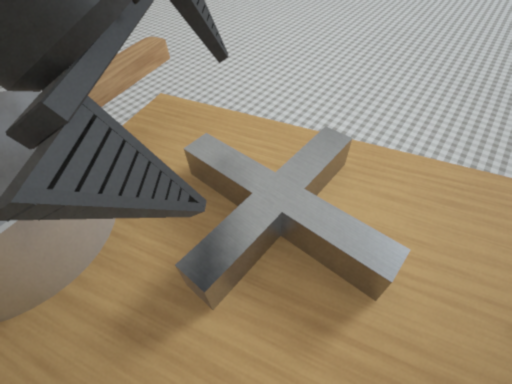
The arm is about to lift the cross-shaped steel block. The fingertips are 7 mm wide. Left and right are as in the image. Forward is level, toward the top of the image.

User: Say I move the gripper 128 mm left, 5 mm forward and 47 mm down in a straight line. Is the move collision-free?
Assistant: No
